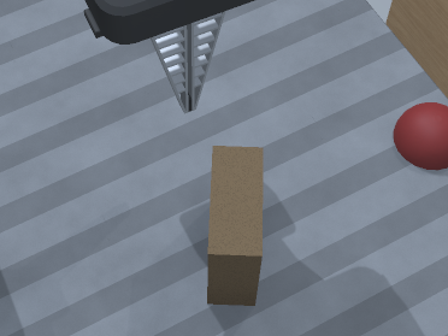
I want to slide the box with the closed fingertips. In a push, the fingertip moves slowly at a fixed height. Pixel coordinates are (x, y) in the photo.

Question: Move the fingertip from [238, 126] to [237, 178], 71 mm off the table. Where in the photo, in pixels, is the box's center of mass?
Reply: [234, 228]

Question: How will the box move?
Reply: It slides along with almost no turn.
